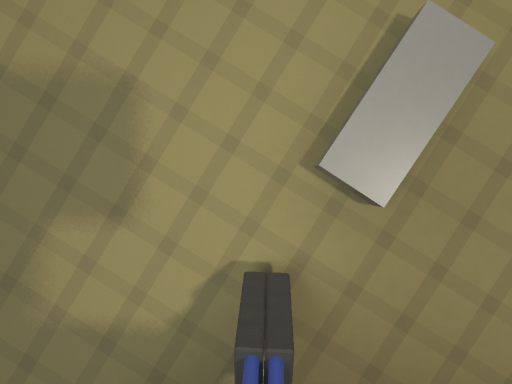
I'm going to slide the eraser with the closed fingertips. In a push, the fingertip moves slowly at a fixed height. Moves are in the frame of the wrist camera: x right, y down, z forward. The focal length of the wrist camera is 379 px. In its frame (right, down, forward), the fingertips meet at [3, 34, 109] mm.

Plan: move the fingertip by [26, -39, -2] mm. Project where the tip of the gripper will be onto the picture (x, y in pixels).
[356, 172]

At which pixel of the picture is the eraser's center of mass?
[398, 108]

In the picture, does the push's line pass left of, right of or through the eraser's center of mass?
Through it

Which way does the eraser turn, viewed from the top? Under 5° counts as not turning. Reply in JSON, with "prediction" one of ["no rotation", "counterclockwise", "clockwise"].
{"prediction": "no rotation"}

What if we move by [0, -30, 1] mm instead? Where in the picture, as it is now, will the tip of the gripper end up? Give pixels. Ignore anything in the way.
[265, 205]
